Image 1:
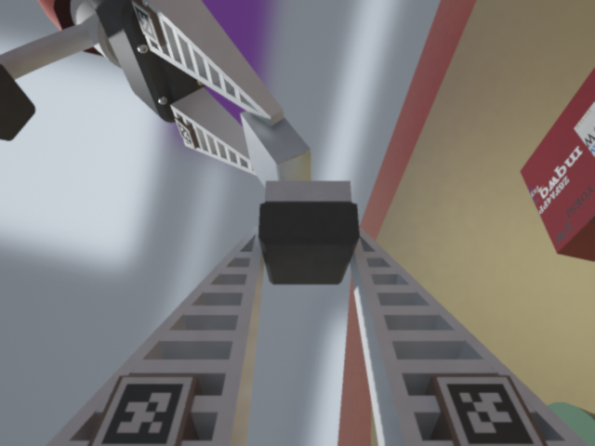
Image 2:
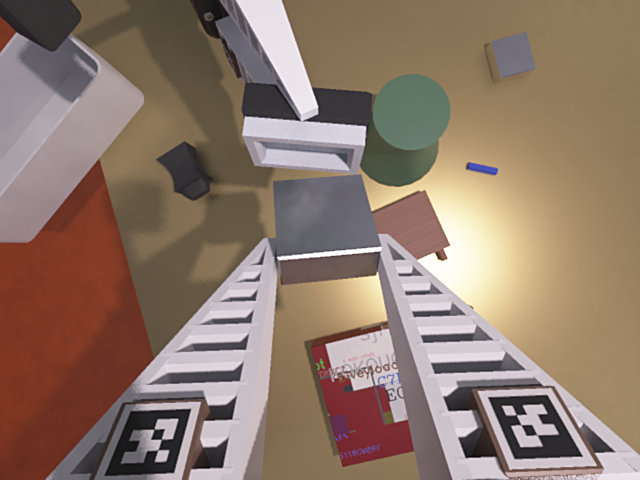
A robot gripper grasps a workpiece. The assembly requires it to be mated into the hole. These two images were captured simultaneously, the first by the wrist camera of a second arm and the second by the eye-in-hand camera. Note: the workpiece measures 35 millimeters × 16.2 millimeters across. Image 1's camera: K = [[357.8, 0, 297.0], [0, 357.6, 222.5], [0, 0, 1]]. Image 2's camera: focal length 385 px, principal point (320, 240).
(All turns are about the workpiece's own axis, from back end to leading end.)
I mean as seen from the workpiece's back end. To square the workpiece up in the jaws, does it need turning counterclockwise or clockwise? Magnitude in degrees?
counterclockwise, 0.6 degrees
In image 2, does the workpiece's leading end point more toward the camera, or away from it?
away
